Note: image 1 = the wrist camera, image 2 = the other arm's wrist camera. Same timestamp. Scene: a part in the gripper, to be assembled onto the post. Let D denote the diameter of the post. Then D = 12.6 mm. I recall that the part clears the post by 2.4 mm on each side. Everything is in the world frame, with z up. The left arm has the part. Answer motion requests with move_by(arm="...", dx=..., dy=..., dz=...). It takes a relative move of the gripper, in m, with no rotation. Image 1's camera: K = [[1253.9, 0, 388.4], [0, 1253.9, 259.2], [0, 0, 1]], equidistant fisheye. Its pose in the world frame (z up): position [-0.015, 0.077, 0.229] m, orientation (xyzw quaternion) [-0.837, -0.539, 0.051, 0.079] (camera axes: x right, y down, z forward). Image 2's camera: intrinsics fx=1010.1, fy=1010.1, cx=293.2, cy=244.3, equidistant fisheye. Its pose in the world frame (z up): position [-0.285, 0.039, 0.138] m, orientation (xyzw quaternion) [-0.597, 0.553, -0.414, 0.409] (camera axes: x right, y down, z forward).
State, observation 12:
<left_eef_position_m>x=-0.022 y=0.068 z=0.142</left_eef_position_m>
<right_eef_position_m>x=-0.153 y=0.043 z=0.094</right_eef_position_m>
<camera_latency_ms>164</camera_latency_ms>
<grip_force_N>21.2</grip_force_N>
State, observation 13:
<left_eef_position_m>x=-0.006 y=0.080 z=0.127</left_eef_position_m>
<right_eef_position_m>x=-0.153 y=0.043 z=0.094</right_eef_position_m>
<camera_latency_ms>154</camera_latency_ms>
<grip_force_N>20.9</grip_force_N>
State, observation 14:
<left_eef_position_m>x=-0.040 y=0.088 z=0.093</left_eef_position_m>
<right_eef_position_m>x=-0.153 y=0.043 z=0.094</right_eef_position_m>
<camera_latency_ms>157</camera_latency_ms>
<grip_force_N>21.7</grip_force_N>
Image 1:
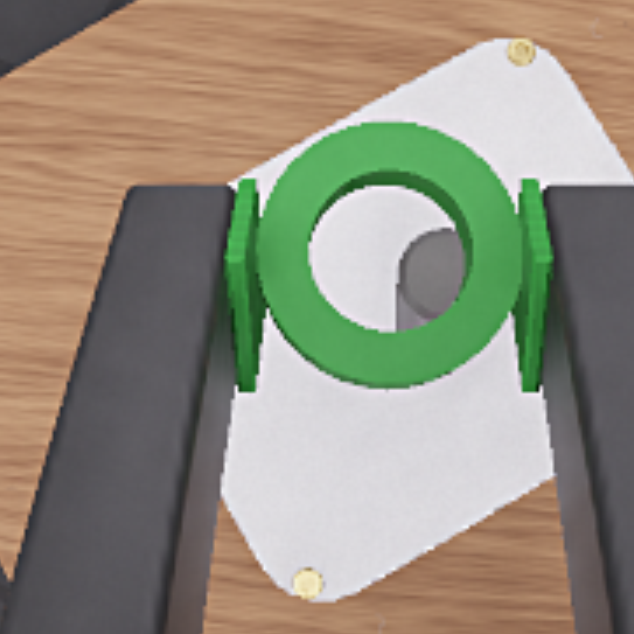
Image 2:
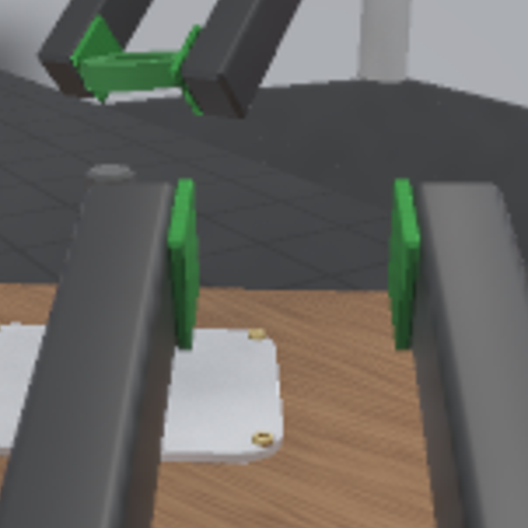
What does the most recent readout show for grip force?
21.7 N

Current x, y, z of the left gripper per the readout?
x=-0.040 y=0.088 z=0.093

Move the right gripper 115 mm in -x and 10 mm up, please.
move_by(arm="right", dx=-0.115, dy=0.000, dz=0.010)
